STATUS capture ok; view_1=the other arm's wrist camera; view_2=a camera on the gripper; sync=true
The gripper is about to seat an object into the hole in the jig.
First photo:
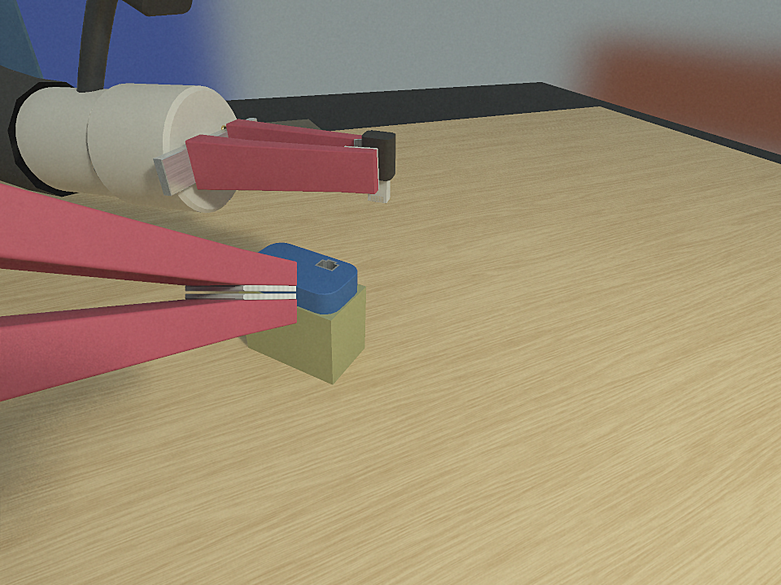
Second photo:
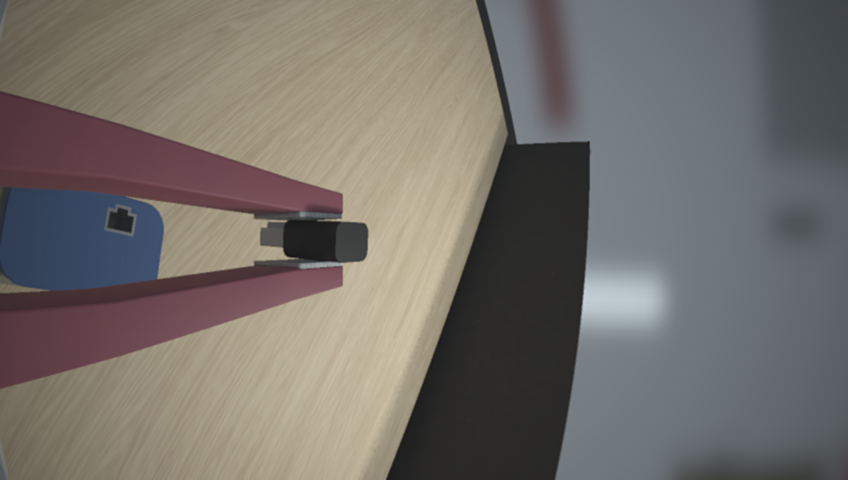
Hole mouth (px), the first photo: (327, 265)
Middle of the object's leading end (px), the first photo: (378, 199)
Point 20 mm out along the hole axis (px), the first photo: (326, 239)
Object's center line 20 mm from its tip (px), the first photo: (378, 167)
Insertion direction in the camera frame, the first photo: [-0.05, 0.82, 0.58]
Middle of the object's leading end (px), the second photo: (271, 236)
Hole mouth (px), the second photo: (120, 222)
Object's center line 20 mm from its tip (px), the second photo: (310, 239)
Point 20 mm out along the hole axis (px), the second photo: (139, 221)
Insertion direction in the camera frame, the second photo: [-0.90, -0.01, 0.43]
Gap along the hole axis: 0.0572 m
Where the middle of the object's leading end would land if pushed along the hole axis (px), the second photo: (190, 235)
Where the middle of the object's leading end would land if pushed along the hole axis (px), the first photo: (375, 280)
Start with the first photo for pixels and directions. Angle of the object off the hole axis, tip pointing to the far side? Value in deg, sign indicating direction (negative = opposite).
+1
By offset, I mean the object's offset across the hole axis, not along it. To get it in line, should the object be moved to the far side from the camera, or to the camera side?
To the far side from the camera, 18.3 mm.
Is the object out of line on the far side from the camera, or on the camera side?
On the camera side, 18.3 mm.
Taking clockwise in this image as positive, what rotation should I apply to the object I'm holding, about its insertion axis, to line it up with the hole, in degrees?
+10°
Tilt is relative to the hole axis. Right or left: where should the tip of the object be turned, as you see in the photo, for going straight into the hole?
left
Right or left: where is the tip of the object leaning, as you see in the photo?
right
